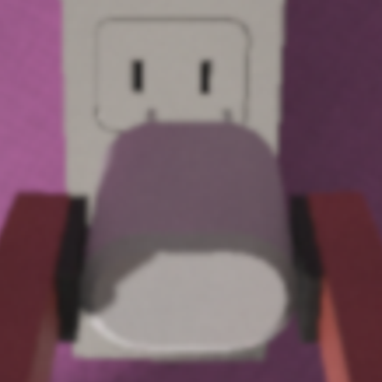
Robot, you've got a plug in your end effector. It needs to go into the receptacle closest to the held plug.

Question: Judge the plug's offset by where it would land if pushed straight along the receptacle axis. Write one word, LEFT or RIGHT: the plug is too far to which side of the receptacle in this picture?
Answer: RIGHT
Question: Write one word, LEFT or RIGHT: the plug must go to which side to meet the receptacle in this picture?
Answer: LEFT
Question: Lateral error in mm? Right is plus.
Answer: 3 mm
